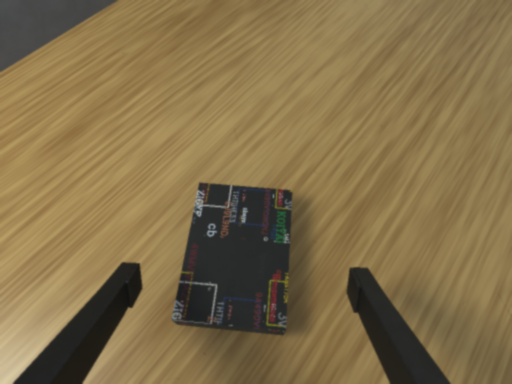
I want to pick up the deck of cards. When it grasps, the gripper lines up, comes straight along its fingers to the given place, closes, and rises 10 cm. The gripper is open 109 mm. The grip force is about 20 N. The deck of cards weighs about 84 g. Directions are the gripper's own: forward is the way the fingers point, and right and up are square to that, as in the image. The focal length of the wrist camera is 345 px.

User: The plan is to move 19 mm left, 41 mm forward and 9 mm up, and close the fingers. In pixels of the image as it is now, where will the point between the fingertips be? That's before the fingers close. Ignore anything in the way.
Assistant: (216, 227)

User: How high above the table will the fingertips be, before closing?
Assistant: 22 mm

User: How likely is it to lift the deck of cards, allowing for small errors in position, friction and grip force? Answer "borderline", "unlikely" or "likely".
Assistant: borderline
